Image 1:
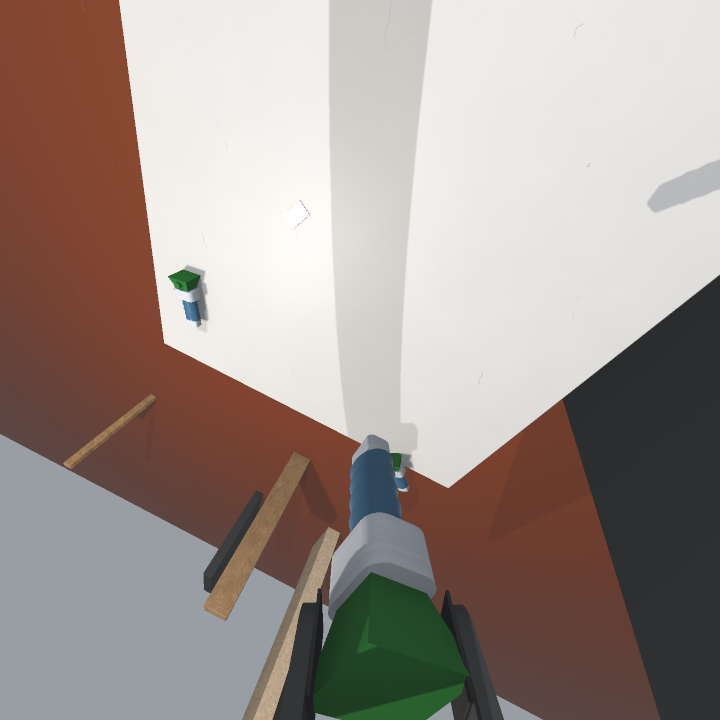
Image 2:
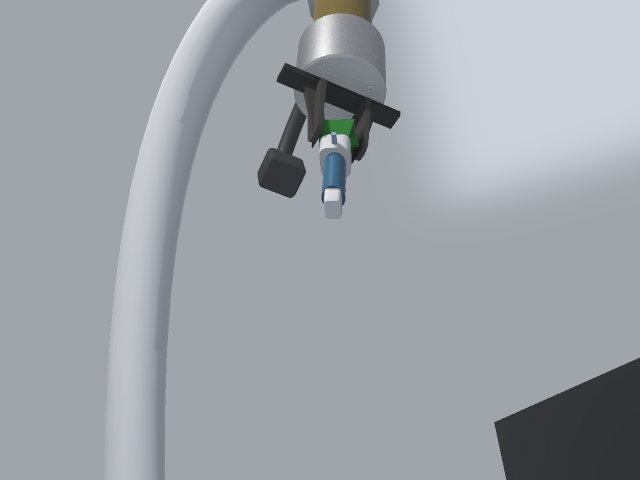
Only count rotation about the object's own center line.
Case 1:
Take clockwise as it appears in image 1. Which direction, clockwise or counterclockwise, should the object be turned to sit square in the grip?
Counterclockwise
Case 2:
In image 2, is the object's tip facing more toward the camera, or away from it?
Toward
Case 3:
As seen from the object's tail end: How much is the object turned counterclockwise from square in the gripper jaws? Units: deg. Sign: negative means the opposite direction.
-30
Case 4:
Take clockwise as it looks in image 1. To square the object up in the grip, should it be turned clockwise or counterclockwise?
Counterclockwise
